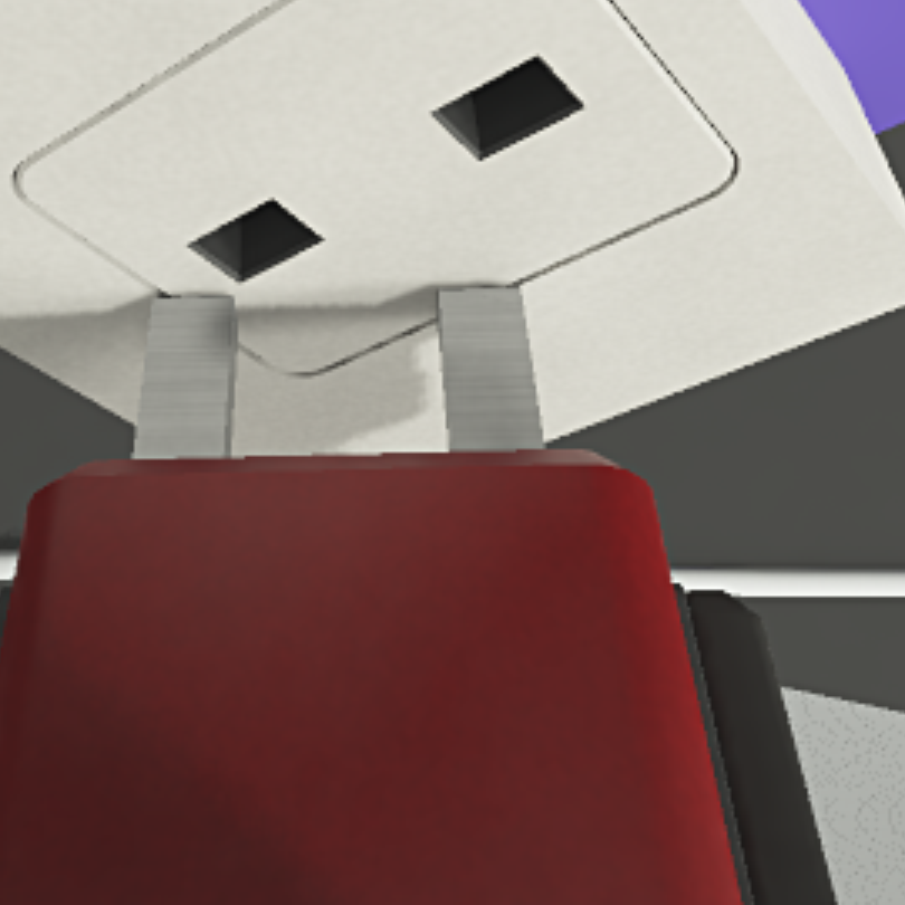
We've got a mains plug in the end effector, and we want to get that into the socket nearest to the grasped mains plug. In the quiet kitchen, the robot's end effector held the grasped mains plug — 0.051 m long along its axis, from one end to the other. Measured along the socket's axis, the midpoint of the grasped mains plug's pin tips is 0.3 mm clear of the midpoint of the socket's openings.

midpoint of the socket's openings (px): (374, 180)
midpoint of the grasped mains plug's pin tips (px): (336, 303)
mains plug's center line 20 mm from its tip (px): (339, 547)
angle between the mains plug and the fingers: 0°
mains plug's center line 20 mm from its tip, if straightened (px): (343, 550)
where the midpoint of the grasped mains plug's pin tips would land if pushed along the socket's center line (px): (336, 300)
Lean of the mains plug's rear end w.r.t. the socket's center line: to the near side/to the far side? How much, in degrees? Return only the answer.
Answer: near side, 1°
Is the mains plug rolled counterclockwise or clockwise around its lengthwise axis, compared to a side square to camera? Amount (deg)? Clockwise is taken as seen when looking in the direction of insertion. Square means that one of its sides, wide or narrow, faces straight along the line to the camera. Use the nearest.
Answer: counterclockwise, 2°
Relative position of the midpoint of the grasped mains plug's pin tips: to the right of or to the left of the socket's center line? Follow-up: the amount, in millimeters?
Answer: left, 3.2 mm
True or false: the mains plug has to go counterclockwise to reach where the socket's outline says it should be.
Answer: True.
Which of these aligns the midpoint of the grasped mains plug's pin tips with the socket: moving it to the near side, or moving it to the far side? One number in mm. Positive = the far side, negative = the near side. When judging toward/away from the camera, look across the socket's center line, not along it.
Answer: -13.9
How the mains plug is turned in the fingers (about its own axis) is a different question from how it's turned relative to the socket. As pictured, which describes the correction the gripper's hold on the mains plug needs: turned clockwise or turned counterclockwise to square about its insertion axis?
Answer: It needs to be turned clockwise.
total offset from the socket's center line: 14.2 mm
